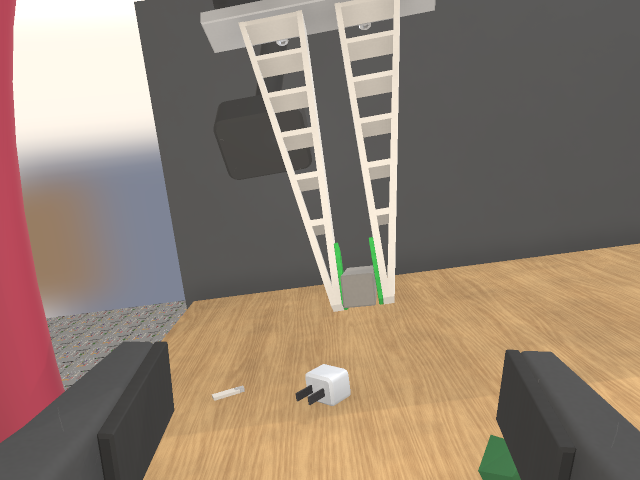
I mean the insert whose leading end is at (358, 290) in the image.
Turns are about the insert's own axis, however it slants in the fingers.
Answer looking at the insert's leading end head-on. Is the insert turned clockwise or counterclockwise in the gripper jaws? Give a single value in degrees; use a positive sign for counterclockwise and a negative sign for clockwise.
-3
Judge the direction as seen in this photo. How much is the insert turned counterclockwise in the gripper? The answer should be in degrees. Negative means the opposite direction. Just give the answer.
-3
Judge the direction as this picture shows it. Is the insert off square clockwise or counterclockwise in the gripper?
Clockwise
